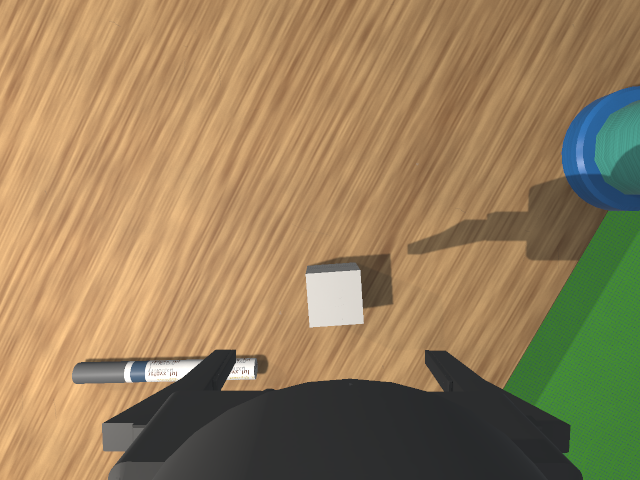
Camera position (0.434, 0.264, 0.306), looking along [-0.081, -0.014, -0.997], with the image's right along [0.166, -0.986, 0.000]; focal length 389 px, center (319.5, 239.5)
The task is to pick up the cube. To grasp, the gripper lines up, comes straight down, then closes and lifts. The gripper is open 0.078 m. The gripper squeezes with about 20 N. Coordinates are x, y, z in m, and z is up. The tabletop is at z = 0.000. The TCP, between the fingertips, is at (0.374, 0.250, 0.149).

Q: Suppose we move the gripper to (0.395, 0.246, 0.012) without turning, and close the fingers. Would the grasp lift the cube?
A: No.

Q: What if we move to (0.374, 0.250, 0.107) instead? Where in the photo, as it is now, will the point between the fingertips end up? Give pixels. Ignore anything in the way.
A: (328, 325)

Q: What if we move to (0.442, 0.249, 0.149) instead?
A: (361, 193)

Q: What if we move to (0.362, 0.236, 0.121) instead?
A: (351, 361)

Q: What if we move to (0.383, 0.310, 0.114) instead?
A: (213, 293)

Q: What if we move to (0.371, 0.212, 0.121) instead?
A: (404, 353)

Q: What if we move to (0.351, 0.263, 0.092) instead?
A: (298, 353)

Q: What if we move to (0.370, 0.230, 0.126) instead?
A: (369, 351)

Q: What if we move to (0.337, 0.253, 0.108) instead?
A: (311, 393)
